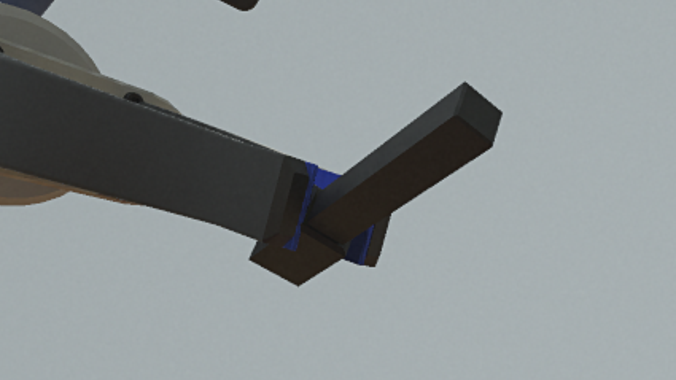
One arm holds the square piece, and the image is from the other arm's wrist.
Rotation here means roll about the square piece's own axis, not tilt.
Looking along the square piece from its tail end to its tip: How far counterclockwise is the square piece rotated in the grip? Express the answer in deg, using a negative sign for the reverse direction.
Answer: 26
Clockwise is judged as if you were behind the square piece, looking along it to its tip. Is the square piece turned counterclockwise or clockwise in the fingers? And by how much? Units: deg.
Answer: Counterclockwise, 26°
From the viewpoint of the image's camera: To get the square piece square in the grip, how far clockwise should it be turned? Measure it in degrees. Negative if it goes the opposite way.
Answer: -26
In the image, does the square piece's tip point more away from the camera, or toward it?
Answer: Toward
